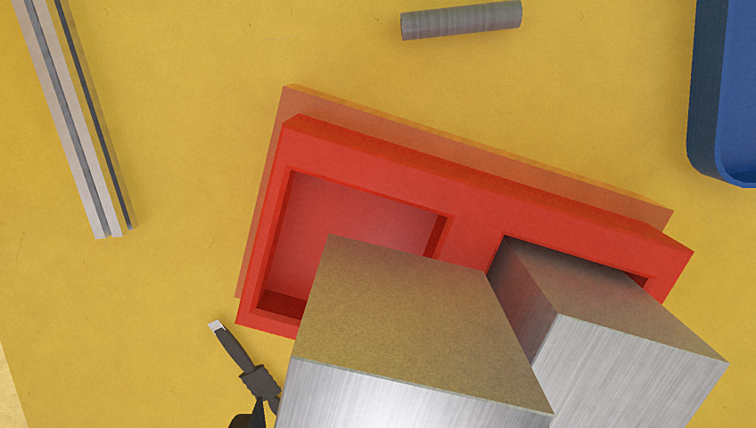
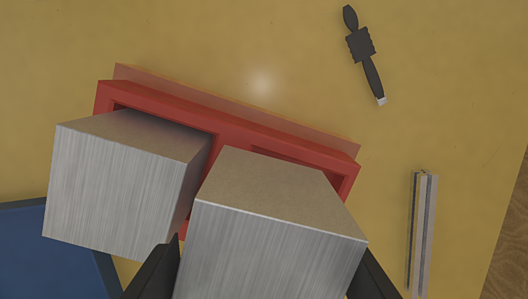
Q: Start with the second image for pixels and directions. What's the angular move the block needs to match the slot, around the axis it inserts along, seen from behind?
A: 3 degrees clockwise
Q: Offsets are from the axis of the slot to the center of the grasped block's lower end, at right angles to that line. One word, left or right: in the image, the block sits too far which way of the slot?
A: left
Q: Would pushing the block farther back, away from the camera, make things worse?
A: No
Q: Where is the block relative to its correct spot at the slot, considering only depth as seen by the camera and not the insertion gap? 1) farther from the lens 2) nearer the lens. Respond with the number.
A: 2
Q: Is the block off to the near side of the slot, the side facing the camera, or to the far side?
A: near
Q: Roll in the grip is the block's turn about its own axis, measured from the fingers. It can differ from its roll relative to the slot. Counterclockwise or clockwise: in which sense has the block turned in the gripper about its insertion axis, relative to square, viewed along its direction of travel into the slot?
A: Clockwise
